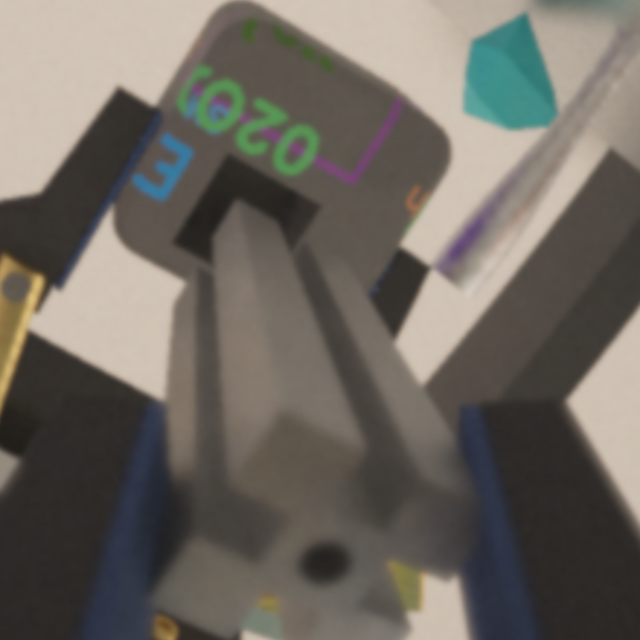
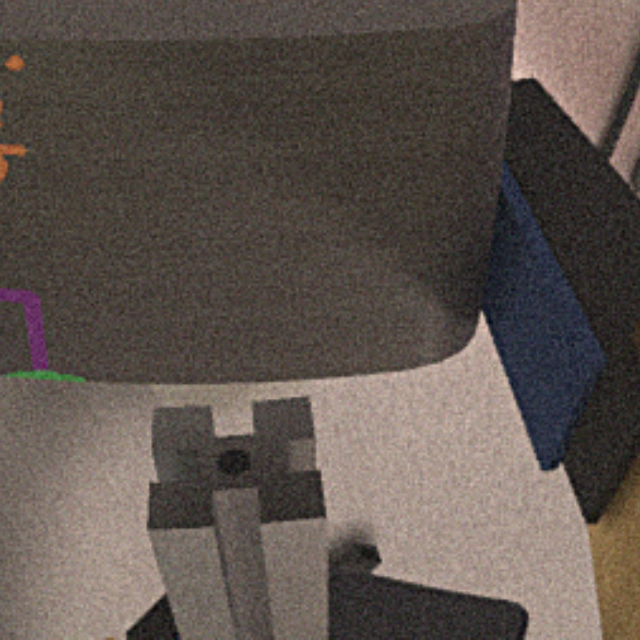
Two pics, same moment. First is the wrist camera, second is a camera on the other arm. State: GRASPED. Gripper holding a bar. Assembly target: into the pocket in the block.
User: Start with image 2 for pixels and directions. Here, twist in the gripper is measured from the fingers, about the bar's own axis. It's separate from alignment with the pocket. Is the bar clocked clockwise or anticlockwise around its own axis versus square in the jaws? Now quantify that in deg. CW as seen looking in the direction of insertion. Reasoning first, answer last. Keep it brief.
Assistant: Across its leading end, its midline runs from [150, 466] to [317, 453]
Square in the fingers, that would run from [163, 435] to [310, 486]
So it's rolled about 31° clockwise
Answer: 31° clockwise
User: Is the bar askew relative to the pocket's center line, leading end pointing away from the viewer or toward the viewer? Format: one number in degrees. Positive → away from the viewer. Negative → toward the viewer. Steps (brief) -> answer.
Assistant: Leading end at [233, 461]
30 mm back along its center line: [253, 593]
If it were straight, that would be at [230, 614]
The difference has a component of 19.6 px away from the viewer
At about 6.61 px/mm, that's 19.6 / 6.61 = 3.0 mm
Its back end leans asin(3.0 / 30) = 6° that way, so its leading end points toward the viewer
Answer: -6
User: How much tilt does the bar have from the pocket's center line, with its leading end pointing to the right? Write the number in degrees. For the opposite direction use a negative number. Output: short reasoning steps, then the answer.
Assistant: Leading end at [233, 461]
30 mm back along its center line: [253, 593]
If it were straight, that would be at [230, 614]
The difference has a component of 22.4 px to the right
At about 9.18 px/mm, that's 22.4 / 9.18 = 2.4 mm
Its back end leans asin(2.4 / 30) = 5° that way, so its leading end points to the left
Answer: -5
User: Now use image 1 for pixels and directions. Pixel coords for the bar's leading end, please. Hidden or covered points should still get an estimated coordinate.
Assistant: [258, 282]
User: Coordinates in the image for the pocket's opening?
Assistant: [246, 225]
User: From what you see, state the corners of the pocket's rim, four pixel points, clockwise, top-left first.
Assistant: [227, 152], [322, 205], [264, 294], [170, 243]
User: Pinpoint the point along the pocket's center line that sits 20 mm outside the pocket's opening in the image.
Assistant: [258, 279]
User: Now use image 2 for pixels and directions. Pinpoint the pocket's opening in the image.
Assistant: [235, 294]
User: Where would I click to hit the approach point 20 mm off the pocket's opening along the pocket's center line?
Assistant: [234, 454]
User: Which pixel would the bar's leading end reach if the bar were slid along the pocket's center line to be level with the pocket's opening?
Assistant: [235, 294]
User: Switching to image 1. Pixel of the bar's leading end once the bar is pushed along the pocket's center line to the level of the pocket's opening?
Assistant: [246, 225]
